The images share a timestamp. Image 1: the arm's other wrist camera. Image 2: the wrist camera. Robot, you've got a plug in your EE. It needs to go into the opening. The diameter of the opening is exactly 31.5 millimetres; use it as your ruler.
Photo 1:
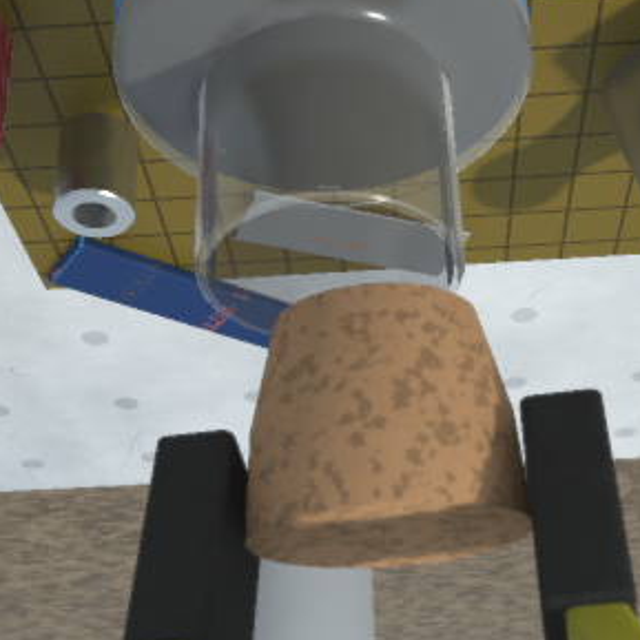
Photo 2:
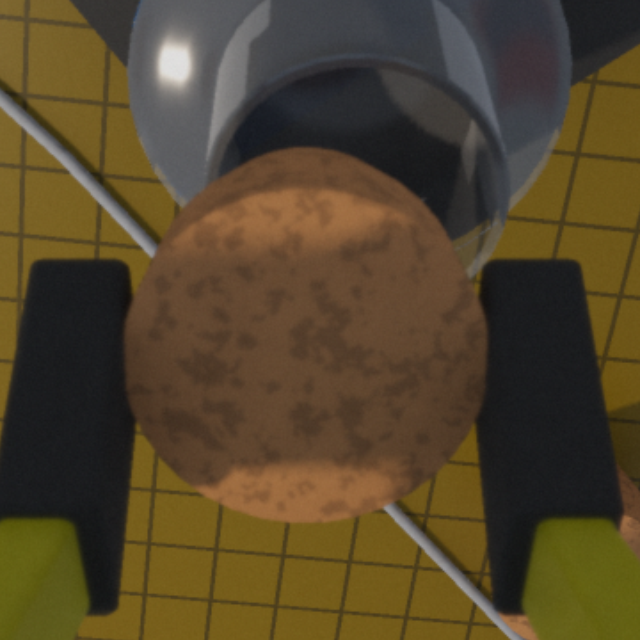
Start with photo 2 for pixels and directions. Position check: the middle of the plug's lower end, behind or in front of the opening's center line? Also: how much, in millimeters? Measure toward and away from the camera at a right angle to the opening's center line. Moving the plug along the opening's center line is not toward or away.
2.1 mm behind

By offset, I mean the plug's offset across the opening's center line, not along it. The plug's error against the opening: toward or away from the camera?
Away

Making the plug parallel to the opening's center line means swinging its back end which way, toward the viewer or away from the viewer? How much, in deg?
8° away
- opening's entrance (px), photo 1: (331, 276)
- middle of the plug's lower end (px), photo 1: (375, 325)
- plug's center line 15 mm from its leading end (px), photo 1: (383, 442)
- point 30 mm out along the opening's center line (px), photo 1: (337, 493)
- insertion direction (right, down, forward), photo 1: [-0.05, -0.89, 0.45]
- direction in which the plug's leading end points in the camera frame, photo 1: [-0.07, -0.95, 0.32]
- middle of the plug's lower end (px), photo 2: (305, 258)
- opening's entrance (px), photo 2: (356, 198)
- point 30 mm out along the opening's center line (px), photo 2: (366, 344)
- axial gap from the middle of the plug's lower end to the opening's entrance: 9.4 mm
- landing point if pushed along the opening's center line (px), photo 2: (305, 217)
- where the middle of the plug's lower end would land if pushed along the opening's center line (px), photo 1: (372, 260)
